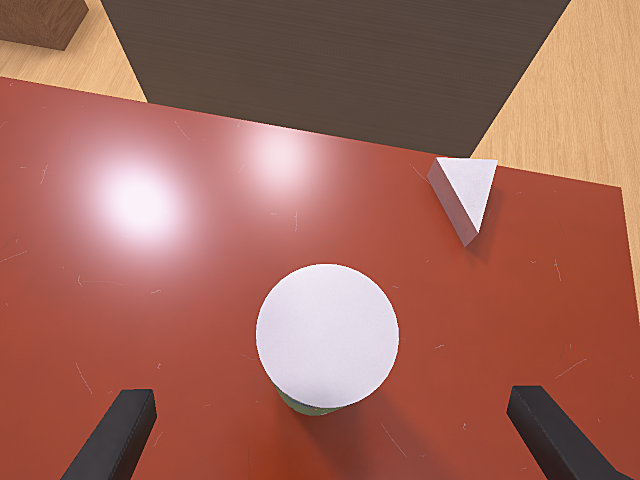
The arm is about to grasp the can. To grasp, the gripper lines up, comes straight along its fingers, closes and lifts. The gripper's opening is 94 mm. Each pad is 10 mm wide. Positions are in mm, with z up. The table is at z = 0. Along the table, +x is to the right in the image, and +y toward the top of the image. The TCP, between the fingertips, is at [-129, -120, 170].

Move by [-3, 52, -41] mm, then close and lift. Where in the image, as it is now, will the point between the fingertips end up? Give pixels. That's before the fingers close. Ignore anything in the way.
[317, 269]

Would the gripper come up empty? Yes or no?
Yes

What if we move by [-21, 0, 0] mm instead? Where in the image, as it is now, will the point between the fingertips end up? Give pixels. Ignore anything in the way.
[254, 401]

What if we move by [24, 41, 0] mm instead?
[412, 260]

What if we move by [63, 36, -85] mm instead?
[448, 332]

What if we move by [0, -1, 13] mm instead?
[340, 404]

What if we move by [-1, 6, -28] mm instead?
[326, 386]

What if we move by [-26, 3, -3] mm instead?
[238, 391]

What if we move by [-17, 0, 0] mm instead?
[271, 401]

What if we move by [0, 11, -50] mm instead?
[324, 378]
